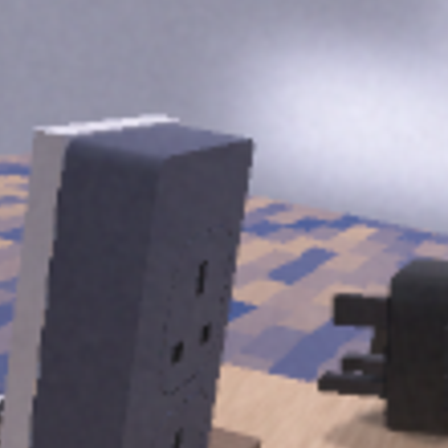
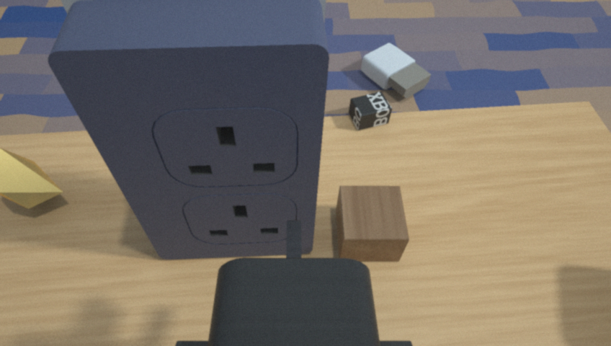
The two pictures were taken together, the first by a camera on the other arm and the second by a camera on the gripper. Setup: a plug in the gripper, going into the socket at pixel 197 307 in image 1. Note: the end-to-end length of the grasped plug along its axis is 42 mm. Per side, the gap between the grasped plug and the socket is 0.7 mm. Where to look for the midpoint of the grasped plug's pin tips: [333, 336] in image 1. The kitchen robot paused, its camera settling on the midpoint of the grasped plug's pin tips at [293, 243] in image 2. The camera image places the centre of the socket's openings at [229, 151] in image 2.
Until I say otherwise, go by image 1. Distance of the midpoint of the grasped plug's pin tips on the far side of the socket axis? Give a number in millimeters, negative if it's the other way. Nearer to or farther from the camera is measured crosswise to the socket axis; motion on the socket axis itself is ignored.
21
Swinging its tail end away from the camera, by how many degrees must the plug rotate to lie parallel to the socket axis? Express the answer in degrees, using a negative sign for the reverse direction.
5
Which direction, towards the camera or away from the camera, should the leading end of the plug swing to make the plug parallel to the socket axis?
towards
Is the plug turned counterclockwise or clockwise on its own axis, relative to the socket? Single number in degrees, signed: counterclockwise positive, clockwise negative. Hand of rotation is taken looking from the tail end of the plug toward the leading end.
0
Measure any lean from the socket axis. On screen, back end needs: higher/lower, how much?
Lower, 7°
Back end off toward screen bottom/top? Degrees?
Toward screen top, 7°
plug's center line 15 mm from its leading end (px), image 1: [388, 341]
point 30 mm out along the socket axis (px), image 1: [310, 333]
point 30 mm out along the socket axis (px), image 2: [224, 231]
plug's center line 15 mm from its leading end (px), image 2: [293, 288]
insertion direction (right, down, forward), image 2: [-0.05, -0.81, 0.59]
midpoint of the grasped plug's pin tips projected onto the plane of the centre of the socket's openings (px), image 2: [289, 158]
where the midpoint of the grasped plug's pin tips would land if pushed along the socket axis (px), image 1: [218, 310]
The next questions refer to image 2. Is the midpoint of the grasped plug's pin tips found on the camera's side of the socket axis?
no
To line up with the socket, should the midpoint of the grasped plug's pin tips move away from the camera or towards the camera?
towards
